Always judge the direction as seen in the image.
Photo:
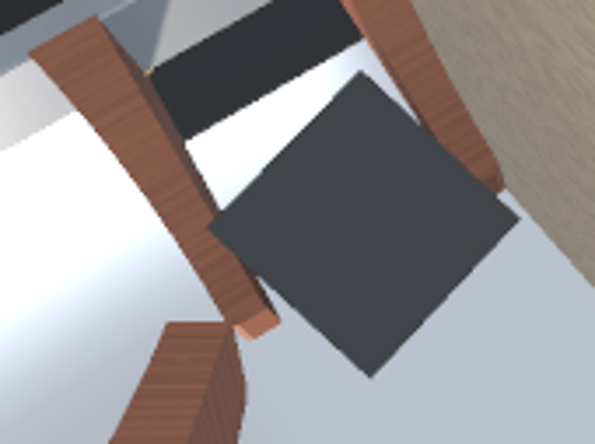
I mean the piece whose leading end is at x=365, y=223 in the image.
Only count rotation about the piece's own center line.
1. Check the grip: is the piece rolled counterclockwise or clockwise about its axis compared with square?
counterclockwise
